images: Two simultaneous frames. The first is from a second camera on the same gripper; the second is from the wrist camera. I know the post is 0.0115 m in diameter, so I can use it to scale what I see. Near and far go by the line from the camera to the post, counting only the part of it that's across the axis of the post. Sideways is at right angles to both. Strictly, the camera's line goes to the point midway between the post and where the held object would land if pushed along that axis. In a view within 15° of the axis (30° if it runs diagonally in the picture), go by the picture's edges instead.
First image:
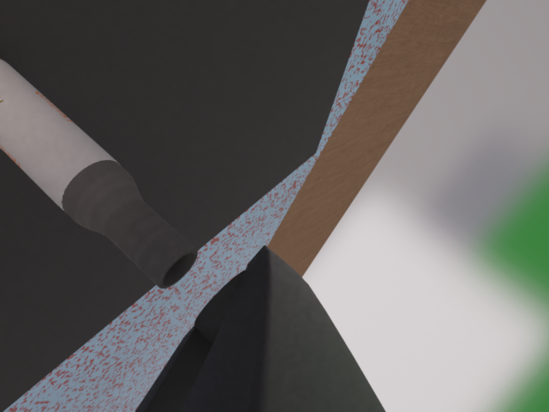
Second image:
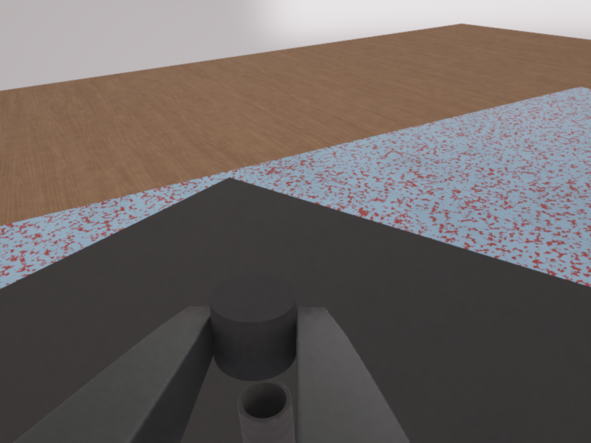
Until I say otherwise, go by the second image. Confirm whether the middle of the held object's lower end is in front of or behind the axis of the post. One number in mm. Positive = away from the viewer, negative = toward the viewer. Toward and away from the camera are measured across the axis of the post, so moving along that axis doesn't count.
+2.9

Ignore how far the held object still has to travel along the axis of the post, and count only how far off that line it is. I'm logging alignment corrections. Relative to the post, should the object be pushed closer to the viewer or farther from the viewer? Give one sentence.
It should be pushed closer to the viewer.

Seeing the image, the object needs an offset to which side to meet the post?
The right

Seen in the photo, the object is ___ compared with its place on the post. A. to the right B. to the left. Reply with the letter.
B

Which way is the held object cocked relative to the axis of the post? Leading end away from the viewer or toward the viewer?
toward

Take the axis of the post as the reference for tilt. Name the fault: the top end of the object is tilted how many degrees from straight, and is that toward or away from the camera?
2.9 degrees away from the camera

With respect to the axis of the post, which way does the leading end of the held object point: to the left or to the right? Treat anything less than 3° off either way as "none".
left

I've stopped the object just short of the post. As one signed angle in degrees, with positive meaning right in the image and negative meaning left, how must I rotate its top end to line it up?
-3.7°
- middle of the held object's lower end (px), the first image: (222, 296)
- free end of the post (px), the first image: (179, 269)
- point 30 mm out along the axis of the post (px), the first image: (281, 365)
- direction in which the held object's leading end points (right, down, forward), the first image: [-0.72, -0.66, 0.22]
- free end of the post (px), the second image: (264, 399)
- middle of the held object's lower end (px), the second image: (255, 352)
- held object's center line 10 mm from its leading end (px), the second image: (254, 312)
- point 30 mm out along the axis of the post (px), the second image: (250, 284)
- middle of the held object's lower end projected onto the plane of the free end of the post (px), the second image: (260, 389)
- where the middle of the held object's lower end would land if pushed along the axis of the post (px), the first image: (188, 265)
